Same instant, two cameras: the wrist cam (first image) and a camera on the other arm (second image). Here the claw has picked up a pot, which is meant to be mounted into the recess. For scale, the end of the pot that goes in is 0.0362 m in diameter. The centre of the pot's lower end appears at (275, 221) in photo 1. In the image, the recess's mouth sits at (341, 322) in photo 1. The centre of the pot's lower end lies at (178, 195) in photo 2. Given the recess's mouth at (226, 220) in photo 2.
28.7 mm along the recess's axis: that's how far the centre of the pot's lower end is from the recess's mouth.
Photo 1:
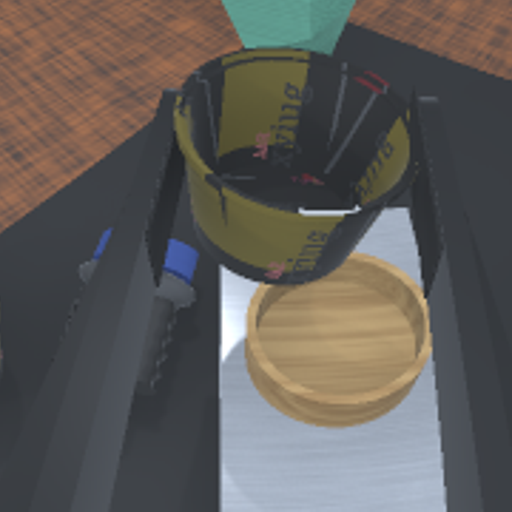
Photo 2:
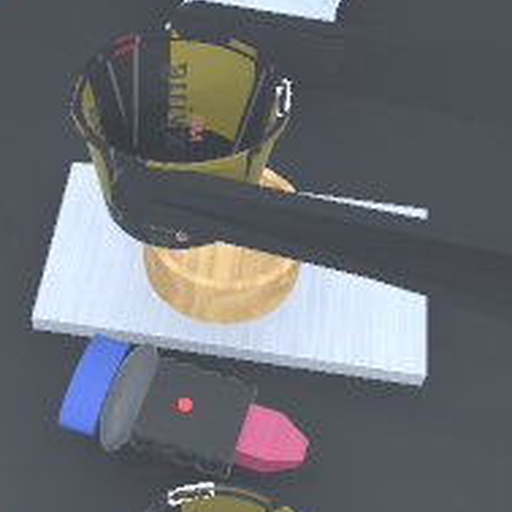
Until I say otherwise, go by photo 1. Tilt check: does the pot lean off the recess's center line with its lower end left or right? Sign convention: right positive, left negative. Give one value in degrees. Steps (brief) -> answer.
Lower end at (275, 221)
30 mm back along its center line: (300, 127)
If it were straight, that would be at (281, 131)
The difference has a component of 17.0 px right
At about 5.15 px/mm, that's 17.0 / 5.15 = 3.3 mm
Its back end leans asin(3.3 / 30) = 6° that way, so its lower end points left
Answer: -6
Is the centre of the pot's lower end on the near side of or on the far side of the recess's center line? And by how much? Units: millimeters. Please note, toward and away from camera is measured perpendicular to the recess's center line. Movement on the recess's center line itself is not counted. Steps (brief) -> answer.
Photo 1: lower end at (275, 221), recess at (341, 322)
Photo 2: lower end at (178, 195), recess at (226, 220)
Let g be the gap along the axis, d the offset away from photo 1's camera, and s the offset to the right in photo 1
s ≈ -18.8 mm
In photo 1 it looks 19.6 mm out along the axis: 0.48 g + 0.87 d + 0.1 s = 19.6
In photo 2 it looks -12.6 mm across the axis (right is positive): -0.98 d + 0.21 s = -12.6
Solving: g = 28.7 mm, d = 8.8 mm
Answer: Far side, 8.8 mm
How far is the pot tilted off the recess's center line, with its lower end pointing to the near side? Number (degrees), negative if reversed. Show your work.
If it were straight, the pot would be seen about 37° from end-on
It's seen about 40° from end-on
Its back end leans 40 - 37 = 3° to the far side, so its lower end points to the near side
Answer: 3
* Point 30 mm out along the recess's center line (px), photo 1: (357, 260)
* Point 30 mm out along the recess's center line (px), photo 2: (236, 149)
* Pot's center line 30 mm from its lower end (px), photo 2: (180, 99)
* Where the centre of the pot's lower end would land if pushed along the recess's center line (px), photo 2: (173, 262)
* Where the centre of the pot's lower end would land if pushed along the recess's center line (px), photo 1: (270, 284)
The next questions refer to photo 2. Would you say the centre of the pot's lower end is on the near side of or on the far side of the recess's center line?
Near side
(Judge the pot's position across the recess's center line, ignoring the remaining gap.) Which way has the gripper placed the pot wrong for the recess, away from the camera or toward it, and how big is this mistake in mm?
Toward the camera, 16.0 mm.
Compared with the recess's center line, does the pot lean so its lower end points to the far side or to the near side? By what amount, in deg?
Near side, 7°
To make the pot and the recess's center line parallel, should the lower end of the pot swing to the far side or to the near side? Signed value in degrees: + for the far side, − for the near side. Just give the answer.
7
